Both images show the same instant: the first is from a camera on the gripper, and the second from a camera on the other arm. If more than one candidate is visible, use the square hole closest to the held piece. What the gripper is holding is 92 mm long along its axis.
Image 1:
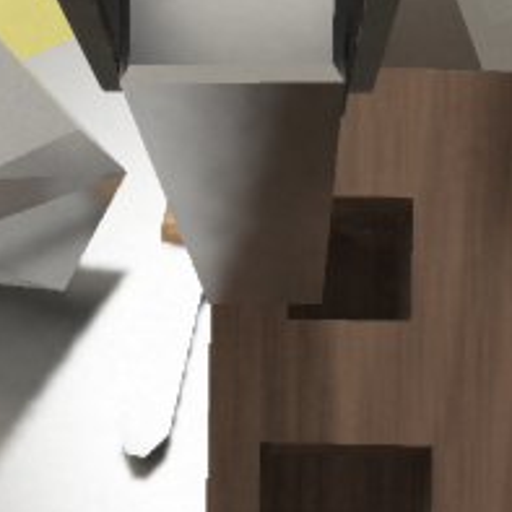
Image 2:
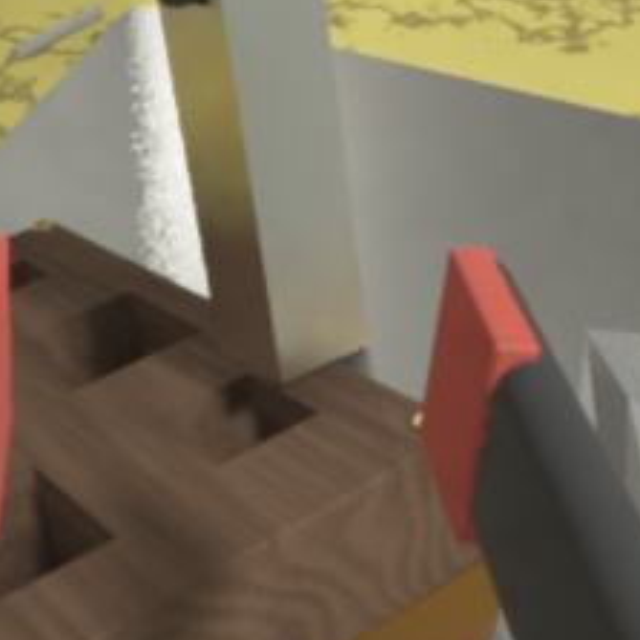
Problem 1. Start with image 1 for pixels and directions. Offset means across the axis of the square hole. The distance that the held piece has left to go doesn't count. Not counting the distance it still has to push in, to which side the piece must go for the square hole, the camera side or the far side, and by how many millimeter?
To the far side, 2.5 mm.
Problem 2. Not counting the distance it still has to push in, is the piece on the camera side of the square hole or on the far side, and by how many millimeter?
On the camera side, 2.5 mm.
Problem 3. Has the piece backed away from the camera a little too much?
No
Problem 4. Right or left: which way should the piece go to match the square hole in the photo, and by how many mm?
Right, 17.2 mm
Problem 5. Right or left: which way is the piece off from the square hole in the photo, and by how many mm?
Left, 17.2 mm
